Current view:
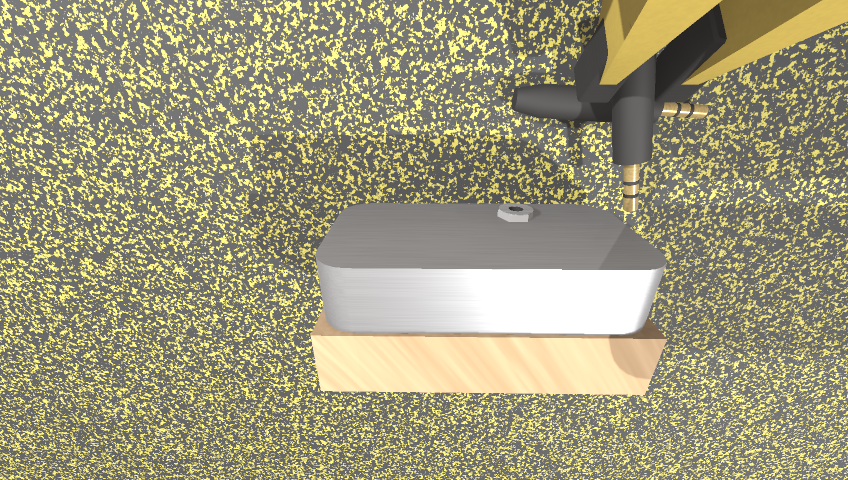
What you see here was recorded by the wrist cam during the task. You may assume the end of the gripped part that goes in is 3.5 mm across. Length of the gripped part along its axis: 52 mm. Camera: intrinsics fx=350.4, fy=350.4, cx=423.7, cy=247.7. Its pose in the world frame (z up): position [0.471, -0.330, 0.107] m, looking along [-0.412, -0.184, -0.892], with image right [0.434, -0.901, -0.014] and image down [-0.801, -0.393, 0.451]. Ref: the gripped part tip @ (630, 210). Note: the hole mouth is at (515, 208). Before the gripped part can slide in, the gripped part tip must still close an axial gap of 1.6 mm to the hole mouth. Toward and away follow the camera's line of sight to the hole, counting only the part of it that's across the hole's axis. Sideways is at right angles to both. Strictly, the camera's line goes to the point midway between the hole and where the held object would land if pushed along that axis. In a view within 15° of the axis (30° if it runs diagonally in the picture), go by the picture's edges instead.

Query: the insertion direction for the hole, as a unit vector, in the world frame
[-0.90, -0.43, 0.00]
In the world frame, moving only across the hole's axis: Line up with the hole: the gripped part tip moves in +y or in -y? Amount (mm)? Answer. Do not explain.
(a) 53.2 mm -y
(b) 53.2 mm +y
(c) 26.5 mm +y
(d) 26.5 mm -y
c
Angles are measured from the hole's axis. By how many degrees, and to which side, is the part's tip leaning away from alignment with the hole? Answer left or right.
12.6 degrees, right
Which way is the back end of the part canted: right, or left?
It's canted left.
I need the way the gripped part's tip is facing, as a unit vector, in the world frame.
[-0.77, -0.64, 0.00]
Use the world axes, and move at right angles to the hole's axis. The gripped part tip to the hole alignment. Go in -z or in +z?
-z
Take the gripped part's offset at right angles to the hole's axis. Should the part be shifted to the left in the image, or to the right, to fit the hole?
It should be shifted to the left.
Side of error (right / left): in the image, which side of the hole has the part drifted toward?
Right
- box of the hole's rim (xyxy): [508, 206, 523, 211]
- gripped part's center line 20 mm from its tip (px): (632, 135)
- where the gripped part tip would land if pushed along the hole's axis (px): (628, 216)
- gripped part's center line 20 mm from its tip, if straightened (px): (652, 133)
